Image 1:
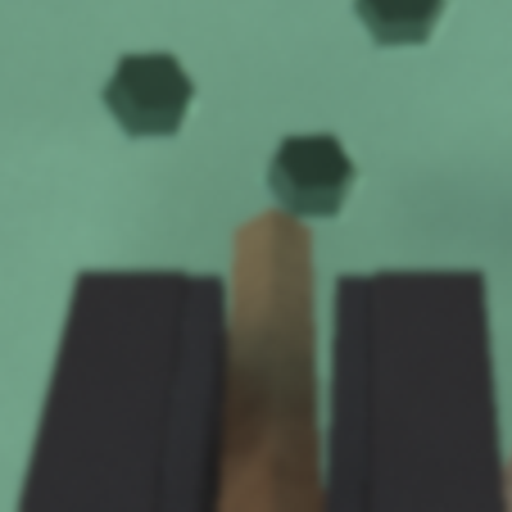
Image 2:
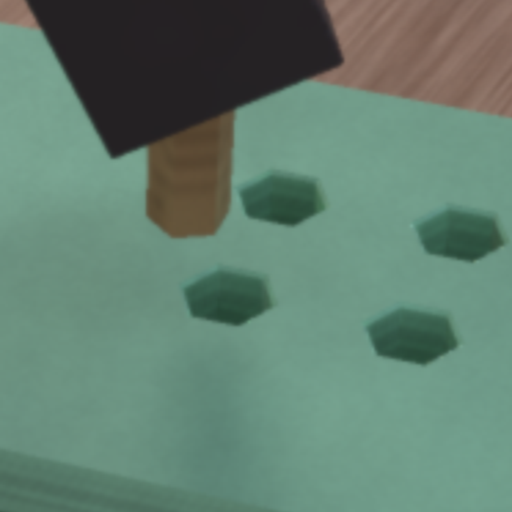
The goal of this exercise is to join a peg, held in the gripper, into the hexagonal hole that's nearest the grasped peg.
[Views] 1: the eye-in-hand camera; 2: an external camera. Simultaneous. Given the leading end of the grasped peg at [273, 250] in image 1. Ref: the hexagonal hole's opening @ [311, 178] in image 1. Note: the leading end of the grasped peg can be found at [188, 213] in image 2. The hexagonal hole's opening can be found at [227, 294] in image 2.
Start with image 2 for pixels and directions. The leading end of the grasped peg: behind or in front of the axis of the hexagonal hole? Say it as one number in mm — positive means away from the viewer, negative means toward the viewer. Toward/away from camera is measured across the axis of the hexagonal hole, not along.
2.1
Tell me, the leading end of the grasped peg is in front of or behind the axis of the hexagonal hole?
behind
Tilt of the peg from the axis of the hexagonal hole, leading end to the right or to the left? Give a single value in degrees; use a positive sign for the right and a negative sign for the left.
-2
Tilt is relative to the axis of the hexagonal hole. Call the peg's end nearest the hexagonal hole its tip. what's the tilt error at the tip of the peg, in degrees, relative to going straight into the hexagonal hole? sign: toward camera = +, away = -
-4°
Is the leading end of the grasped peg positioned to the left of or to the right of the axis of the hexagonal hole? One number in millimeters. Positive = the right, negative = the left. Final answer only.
-3.3
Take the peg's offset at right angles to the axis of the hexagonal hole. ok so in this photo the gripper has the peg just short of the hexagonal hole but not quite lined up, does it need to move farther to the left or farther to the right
farther to the right
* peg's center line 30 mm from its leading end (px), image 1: [272, 443]
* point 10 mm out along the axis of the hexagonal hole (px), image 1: [303, 230]
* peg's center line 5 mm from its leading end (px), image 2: [189, 166]
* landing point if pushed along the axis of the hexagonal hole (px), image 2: [188, 279]
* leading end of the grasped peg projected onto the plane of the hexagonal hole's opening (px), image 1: [280, 214]
